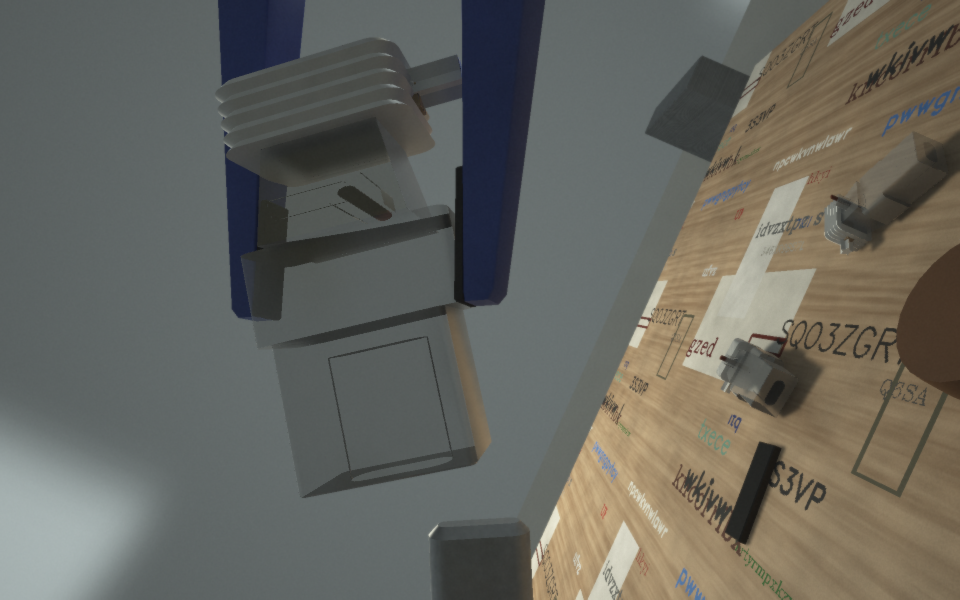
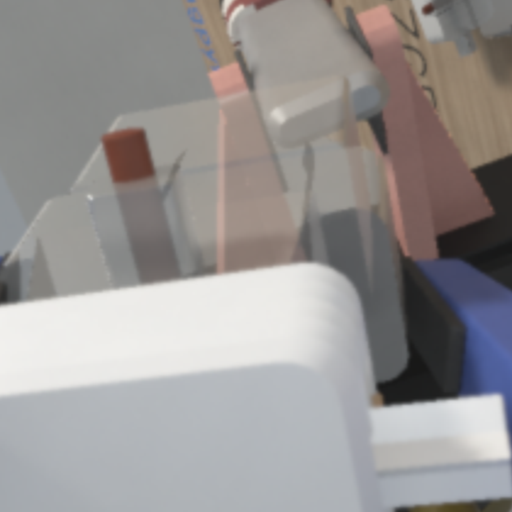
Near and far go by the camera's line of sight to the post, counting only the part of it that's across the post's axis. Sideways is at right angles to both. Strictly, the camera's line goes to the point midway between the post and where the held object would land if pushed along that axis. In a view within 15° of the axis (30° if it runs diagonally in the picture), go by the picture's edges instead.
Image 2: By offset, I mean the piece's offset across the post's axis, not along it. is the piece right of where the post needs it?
no

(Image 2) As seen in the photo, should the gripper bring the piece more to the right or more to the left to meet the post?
It should bring it more to the right.

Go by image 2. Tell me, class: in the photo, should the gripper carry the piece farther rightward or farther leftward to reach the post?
It should carry it farther rightward.

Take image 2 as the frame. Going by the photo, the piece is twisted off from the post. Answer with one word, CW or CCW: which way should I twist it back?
CCW

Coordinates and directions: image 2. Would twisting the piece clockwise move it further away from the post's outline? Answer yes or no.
Yes

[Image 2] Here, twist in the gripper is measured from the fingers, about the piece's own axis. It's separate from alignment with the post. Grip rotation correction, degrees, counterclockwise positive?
-14°

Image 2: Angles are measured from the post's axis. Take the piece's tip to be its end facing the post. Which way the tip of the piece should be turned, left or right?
It should be turned to the left.

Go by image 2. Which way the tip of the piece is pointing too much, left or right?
It points too much to the right.
